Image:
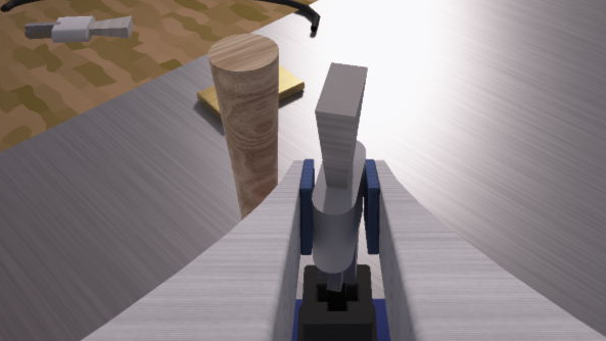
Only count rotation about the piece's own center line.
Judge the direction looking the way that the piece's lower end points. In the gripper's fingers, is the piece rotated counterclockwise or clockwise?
clockwise

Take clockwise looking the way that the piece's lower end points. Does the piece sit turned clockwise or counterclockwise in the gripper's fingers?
clockwise

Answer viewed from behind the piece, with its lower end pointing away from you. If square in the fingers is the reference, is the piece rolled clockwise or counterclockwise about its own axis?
clockwise
